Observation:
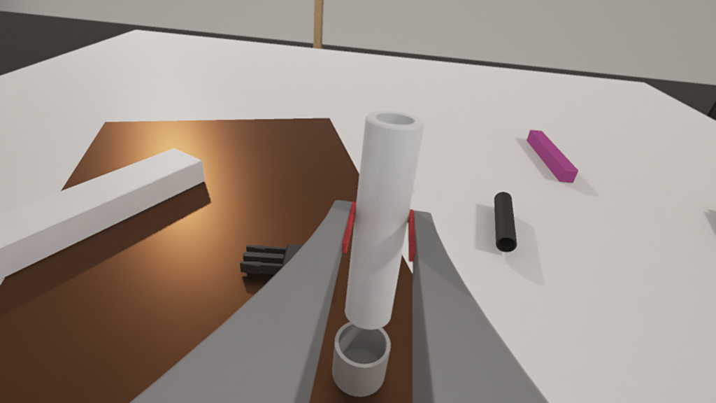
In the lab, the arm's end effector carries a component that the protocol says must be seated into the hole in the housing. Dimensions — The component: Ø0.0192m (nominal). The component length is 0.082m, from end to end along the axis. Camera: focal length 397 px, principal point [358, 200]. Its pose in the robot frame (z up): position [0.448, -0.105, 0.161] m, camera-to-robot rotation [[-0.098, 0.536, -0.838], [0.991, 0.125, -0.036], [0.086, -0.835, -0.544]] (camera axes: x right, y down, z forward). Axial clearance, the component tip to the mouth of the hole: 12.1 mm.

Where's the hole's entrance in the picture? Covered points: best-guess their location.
[362, 342]
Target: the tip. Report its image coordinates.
[368, 312]
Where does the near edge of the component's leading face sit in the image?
[365, 329]
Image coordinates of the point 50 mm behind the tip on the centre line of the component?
[382, 207]
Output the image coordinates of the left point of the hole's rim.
[338, 338]
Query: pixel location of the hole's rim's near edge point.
[359, 363]
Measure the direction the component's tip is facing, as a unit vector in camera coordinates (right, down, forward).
[-0.10, 0.88, 0.46]
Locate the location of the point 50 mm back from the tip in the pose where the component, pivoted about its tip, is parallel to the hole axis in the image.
[382, 213]
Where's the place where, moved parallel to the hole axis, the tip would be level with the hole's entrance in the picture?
[365, 331]
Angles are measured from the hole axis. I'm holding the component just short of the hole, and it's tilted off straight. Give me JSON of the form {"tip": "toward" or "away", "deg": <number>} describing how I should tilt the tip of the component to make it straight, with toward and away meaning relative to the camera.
{"tip": "away", "deg": 5}
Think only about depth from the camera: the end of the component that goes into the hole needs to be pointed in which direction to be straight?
Away from the camera
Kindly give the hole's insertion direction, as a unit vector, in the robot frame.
[0.00, 0.00, -1.00]
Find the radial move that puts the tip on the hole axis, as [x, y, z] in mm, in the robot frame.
[5.9, -0.6, 0.0]
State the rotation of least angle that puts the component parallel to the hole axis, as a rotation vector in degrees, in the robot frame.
[0, 5, 0]
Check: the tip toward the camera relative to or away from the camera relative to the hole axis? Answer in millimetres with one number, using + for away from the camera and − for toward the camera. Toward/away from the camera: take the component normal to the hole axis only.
6.0
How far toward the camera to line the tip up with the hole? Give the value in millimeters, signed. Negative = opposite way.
6.0
